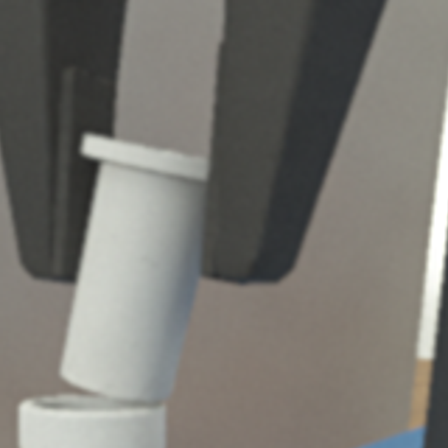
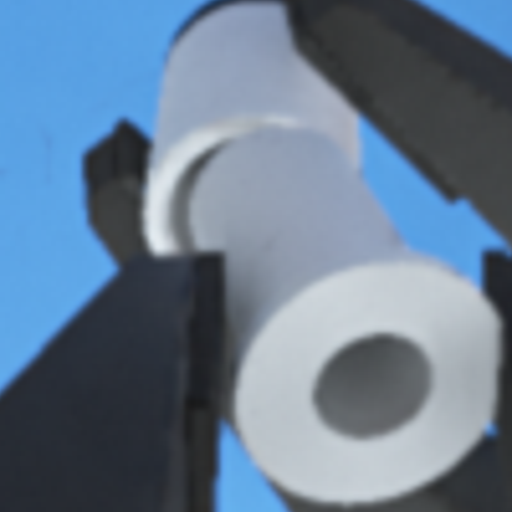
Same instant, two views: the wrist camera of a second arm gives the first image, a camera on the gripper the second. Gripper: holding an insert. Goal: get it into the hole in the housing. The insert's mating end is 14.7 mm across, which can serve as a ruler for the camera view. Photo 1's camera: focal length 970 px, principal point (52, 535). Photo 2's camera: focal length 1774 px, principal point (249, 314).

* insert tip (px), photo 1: (115, 382)
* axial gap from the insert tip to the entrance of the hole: 2.6 mm

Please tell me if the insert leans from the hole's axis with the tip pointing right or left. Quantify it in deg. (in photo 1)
left, 11°

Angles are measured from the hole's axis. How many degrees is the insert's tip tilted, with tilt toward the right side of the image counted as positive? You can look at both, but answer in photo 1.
-11°

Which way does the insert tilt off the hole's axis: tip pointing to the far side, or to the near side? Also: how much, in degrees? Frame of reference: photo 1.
far side, 8°

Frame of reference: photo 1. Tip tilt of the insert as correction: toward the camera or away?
As correction, the tip should be tilted 8° toward the camera.
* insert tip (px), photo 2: (275, 205)
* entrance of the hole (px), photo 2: (255, 218)
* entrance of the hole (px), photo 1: (92, 403)
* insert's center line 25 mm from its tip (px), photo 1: (159, 183)

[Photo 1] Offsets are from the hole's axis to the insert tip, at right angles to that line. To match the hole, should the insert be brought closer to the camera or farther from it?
Closer

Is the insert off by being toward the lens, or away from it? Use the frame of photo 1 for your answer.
Away from the lens, 1.0 mm.
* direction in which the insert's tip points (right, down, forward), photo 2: [-0.23, -0.50, 0.84]
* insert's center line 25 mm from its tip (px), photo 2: (359, 360)
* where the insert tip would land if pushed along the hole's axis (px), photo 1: (115, 402)
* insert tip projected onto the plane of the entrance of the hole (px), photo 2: (275, 191)
